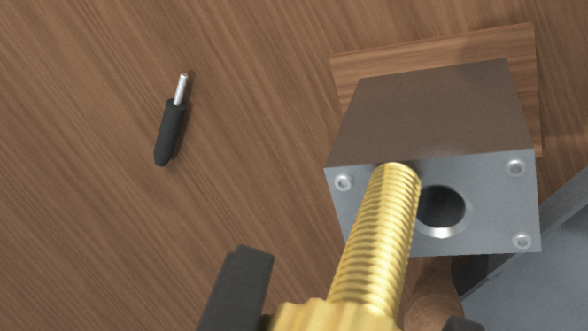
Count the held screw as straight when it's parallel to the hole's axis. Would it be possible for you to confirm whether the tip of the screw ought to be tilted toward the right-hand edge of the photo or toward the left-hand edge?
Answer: It ought to be tilted toward the left-hand edge.

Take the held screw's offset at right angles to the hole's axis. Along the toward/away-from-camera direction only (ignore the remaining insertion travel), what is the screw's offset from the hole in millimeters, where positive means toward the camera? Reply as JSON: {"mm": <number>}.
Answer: {"mm": 10.7}

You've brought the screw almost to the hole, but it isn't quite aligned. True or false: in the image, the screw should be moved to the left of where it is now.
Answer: False

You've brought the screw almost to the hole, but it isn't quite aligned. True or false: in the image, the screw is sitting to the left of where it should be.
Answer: True

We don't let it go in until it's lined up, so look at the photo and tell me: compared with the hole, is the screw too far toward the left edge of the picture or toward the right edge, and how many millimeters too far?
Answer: Toward the left edge, 13.8 mm
